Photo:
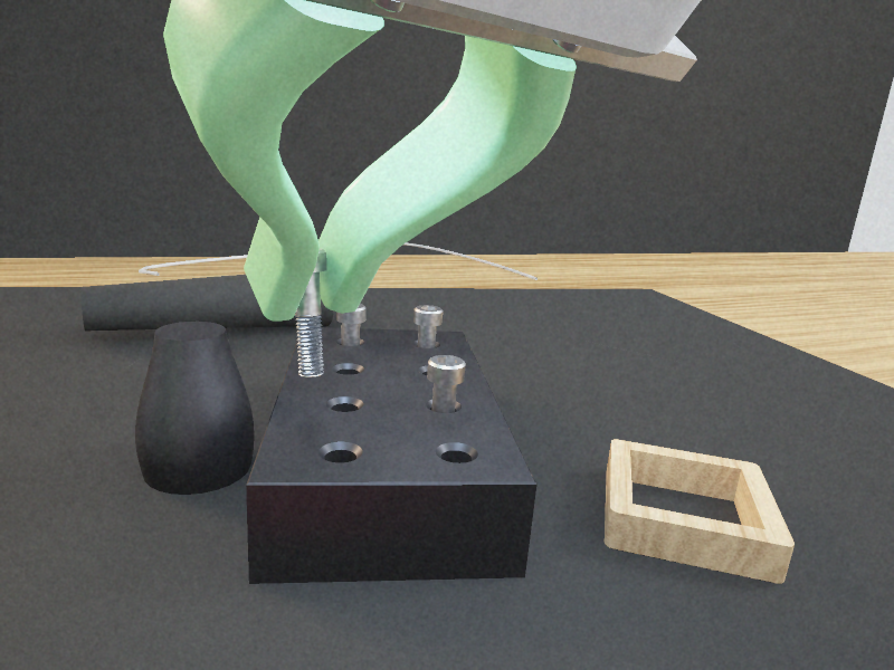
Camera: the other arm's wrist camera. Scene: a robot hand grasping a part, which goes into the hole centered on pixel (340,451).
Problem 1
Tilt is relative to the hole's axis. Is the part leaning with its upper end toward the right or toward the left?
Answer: Its upper end is leaning toward the left.
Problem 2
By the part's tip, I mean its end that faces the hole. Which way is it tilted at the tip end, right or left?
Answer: right
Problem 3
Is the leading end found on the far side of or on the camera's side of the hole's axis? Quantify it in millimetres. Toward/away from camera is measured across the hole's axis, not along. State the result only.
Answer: Far side, 21.4 mm
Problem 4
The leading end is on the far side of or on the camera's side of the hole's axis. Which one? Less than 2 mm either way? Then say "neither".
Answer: Far side
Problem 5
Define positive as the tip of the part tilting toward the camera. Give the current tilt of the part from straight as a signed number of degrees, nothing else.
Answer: 6
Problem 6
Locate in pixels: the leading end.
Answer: [311, 374]
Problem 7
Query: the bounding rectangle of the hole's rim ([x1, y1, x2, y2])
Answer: [324, 444, 356, 459]
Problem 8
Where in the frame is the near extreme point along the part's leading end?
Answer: [311, 377]
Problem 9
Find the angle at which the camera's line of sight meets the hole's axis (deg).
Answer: 62°
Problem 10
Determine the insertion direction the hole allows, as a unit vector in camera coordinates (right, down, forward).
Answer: [-0.07, 0.95, 0.30]
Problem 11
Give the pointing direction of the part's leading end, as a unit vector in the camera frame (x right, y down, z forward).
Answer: [0.00, 0.98, 0.21]
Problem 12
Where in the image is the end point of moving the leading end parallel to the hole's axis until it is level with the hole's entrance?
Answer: [311, 409]
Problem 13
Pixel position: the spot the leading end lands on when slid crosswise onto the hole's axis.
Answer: [341, 412]
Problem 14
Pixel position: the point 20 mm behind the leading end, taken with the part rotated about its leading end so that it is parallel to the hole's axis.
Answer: [311, 291]
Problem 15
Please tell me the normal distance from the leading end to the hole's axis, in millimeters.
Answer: 22.4 mm
